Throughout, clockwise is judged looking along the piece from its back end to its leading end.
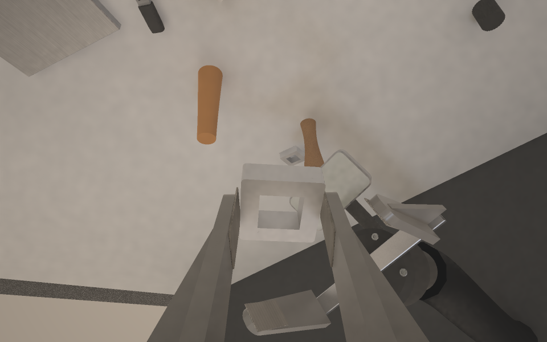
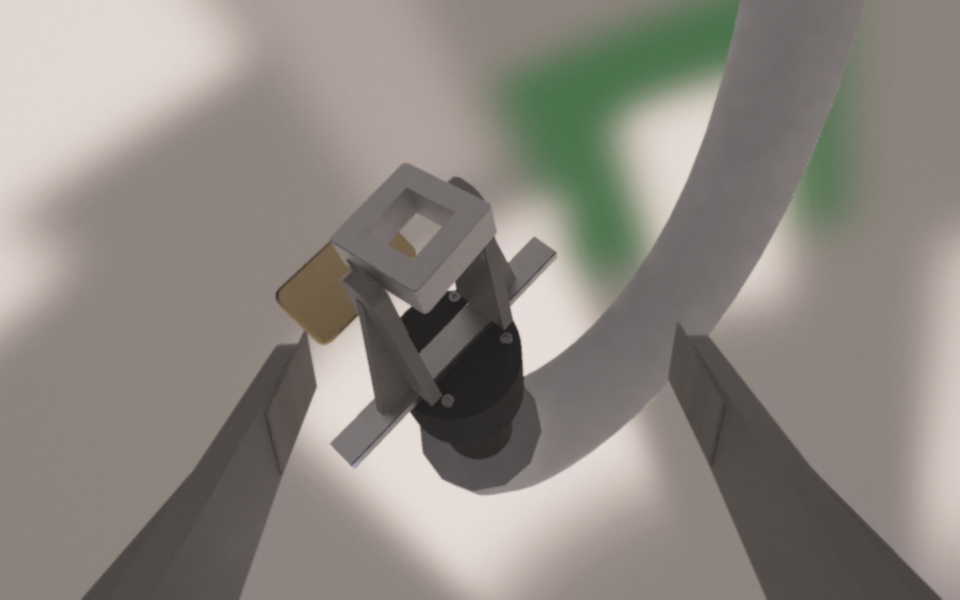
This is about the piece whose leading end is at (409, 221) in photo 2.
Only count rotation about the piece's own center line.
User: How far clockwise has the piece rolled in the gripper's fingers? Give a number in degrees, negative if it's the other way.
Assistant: +6
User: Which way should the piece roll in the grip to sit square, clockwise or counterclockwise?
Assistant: counterclockwise
